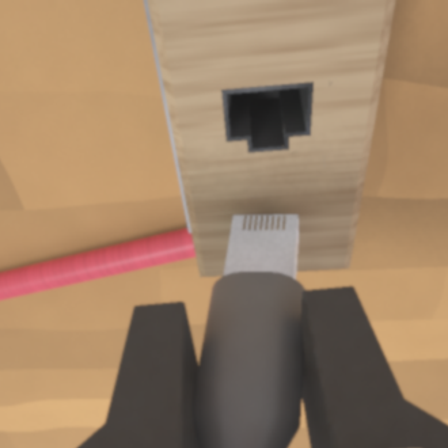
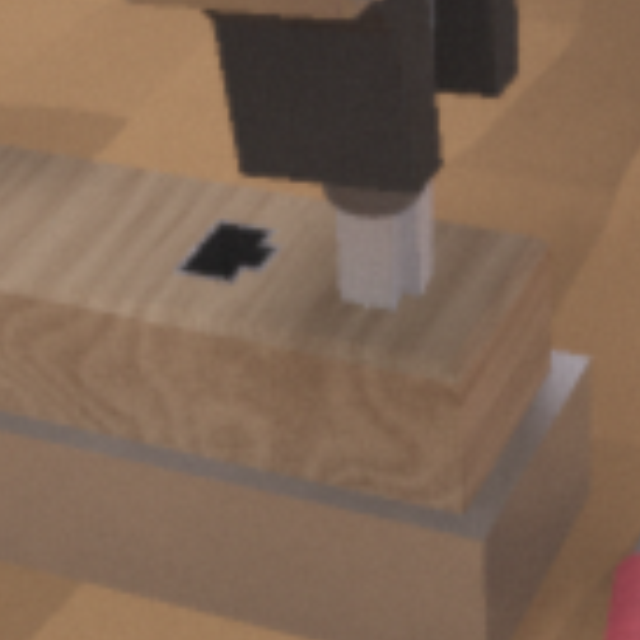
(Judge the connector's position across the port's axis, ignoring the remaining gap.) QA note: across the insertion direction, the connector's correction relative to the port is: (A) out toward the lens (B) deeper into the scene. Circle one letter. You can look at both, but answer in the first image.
A

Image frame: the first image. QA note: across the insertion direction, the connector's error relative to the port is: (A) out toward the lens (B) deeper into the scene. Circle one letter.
B

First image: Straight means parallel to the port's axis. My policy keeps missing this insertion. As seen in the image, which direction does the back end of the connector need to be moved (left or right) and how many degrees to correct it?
Right, 8 degrees

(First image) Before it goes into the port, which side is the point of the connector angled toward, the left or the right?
It's angled toward the right.

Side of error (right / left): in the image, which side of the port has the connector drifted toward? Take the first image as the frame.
Left

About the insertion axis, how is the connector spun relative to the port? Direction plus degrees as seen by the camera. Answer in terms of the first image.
CCW 3°

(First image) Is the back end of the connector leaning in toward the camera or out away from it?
away

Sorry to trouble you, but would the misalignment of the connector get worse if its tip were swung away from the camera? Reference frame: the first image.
No
